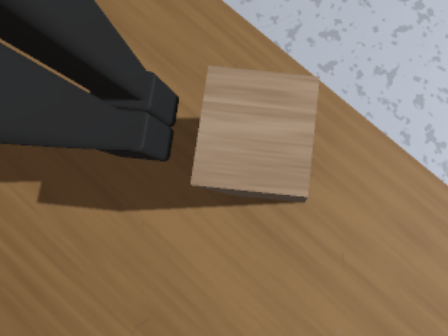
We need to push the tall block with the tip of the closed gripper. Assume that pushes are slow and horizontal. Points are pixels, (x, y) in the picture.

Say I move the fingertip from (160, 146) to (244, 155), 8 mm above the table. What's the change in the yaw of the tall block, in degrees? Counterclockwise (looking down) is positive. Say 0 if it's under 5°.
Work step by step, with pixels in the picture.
In the picture, it goes mostly right.
The center of mass is at (266, 148). Projected to the push's height, it's at (271, 157).
The push's line passes through the center of mass.
Pushing right, through the center of mass, slides it with almost no turn.
Answer: 0
